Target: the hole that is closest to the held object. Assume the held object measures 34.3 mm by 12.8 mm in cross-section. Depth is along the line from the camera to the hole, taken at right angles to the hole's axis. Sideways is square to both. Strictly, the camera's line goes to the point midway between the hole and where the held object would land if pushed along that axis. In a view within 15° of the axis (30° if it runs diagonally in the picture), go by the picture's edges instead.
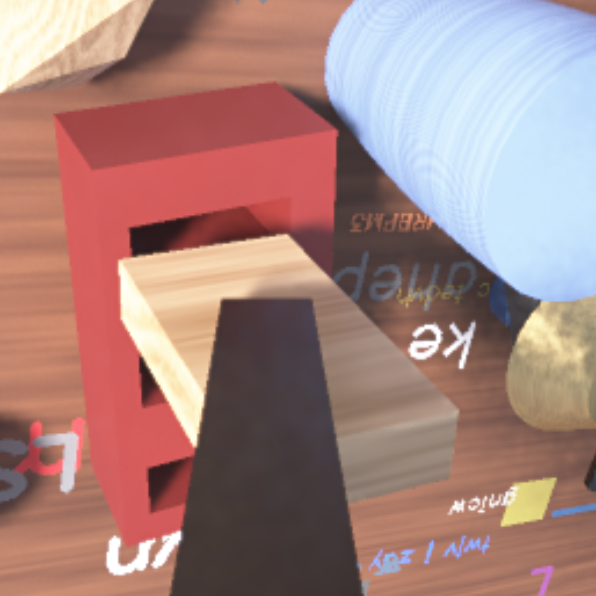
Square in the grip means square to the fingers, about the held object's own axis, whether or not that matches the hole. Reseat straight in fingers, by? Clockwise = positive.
-3°
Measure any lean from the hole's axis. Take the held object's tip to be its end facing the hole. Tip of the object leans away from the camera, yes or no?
Yes
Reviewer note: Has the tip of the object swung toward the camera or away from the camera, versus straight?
The tip has swung 2° away from the camera.
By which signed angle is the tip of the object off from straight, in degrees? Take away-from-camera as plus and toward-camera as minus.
+2°
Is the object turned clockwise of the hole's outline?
Yes.
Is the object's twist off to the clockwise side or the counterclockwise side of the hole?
clockwise
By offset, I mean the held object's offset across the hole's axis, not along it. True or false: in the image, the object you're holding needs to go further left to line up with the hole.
False
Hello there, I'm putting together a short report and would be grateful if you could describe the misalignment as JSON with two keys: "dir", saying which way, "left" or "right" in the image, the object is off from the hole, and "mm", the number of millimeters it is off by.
{"dir": "left", "mm": 5}
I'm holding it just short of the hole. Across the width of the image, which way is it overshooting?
To the left.
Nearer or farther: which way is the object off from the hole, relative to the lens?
Nearer
